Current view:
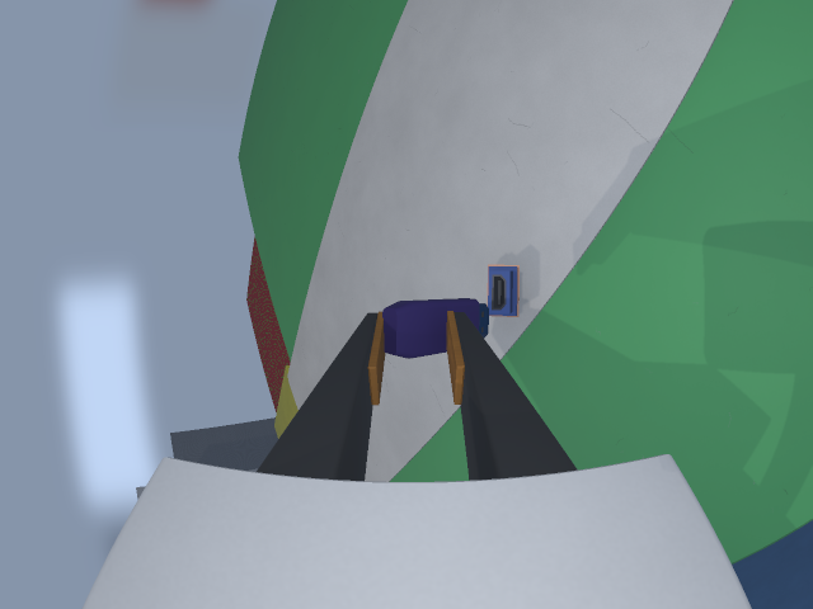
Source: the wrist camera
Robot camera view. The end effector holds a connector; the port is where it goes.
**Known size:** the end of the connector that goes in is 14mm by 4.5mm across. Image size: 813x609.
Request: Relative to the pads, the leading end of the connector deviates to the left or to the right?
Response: Right

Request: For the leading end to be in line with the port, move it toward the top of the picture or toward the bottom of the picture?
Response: Up

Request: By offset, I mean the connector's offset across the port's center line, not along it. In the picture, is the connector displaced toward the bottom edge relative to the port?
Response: Yes

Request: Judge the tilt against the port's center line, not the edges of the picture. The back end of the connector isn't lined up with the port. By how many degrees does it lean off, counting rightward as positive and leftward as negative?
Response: -27°

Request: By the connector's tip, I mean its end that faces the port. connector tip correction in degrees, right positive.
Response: -27

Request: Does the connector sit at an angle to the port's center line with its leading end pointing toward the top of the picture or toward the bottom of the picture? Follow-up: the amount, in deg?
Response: 1° down

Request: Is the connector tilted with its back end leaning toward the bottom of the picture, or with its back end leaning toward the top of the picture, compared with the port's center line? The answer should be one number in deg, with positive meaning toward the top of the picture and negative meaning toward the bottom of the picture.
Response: +1

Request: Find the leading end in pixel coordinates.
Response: (484, 320)

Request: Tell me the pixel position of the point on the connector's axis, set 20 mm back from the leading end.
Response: (450, 324)

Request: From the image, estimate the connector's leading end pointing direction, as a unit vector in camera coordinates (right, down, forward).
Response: [0.78, -0.04, 0.63]

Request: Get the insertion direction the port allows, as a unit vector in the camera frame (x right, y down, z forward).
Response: [0.40, -0.09, 0.91]

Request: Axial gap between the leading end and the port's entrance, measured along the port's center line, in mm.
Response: Can't tell exactly when looking along the axis: roughly 8 to 26 mm. A look from the side would help.

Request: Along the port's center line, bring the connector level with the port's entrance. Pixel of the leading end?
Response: (494, 314)
